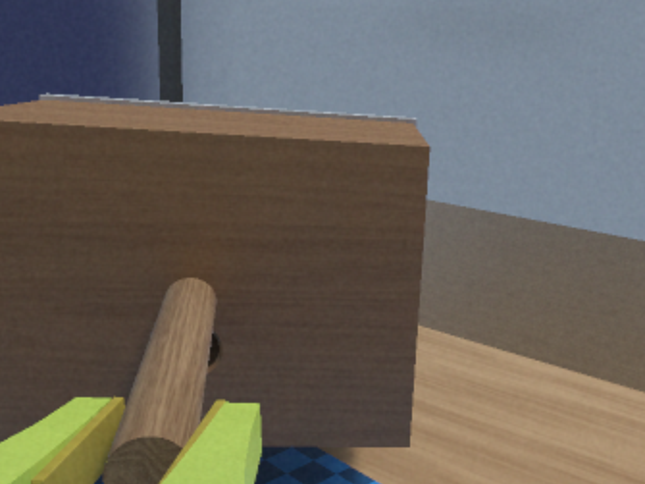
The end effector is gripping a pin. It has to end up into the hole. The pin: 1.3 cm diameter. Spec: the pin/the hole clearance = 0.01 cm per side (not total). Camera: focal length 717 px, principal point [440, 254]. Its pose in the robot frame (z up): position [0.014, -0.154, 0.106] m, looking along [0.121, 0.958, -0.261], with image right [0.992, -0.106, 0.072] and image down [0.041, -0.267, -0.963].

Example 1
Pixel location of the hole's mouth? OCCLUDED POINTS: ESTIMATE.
[193, 349]
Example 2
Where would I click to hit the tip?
[190, 301]
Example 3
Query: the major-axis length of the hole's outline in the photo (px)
51
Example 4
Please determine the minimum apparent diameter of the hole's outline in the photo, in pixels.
45
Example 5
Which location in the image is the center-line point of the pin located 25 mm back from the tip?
[182, 336]
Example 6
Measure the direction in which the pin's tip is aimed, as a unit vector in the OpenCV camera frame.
[-0.25, -0.26, 0.93]
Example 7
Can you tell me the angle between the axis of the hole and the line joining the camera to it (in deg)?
26
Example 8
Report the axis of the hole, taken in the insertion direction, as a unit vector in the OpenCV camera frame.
[-0.11, -0.27, 0.96]
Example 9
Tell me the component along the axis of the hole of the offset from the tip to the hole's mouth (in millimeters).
1.1
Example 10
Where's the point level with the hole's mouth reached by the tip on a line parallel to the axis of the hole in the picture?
[191, 300]
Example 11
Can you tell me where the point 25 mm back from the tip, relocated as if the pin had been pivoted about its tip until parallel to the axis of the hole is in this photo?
[165, 337]
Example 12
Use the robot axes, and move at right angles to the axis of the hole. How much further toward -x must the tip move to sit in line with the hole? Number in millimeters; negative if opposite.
-0.2
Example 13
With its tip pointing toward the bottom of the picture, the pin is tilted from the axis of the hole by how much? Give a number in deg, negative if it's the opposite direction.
0
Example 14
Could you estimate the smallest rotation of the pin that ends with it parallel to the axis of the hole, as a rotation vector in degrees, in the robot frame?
[1, 0, -8]
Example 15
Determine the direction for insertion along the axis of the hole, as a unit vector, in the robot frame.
[0.00, 1.00, 0.00]
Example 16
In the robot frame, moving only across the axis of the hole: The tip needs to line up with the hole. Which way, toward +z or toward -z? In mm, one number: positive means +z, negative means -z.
-14.0
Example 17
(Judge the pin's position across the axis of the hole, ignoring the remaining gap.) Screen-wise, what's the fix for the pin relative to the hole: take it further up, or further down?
Take it further down on the screen.
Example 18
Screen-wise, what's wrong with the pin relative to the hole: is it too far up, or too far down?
It's too far up on the screen.
